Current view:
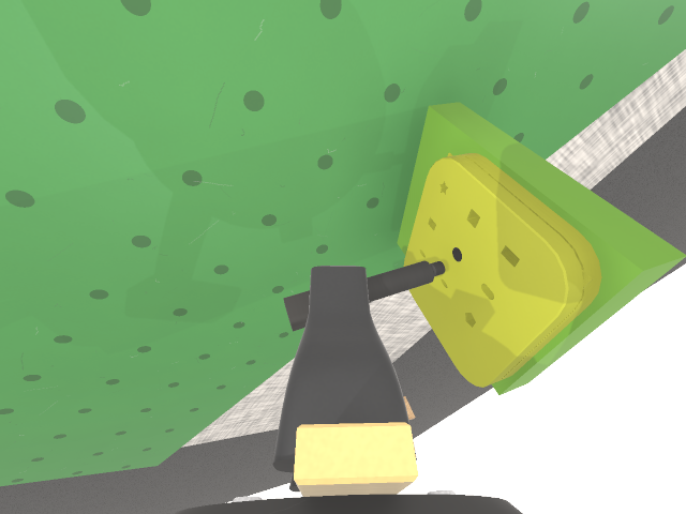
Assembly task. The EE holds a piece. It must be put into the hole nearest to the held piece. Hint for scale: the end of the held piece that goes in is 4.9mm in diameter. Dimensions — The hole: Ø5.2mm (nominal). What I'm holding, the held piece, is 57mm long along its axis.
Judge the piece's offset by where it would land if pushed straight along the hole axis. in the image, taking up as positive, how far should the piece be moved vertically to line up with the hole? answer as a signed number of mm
+2.9 mm
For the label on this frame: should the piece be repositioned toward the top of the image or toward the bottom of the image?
Top
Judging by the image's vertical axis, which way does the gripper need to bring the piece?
Up
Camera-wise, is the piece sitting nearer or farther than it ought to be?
farther
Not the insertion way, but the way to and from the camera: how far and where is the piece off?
4.9 mm too far from the camera
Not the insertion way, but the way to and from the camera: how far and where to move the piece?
4.9 mm closer to the camera
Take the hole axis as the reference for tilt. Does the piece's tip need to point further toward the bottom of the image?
Yes
